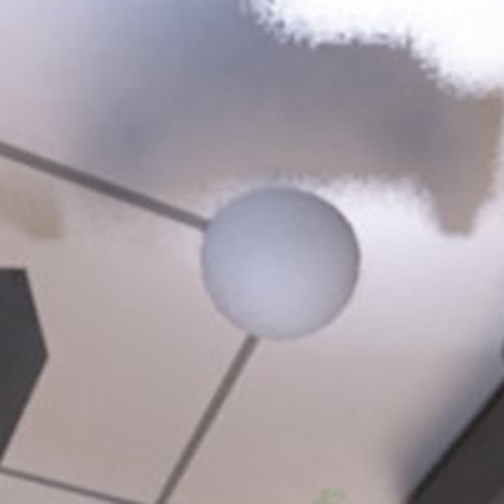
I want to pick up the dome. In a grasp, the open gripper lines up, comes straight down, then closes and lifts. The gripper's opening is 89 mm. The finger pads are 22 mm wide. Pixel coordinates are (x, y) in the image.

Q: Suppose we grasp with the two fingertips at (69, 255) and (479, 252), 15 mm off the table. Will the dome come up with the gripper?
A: No.
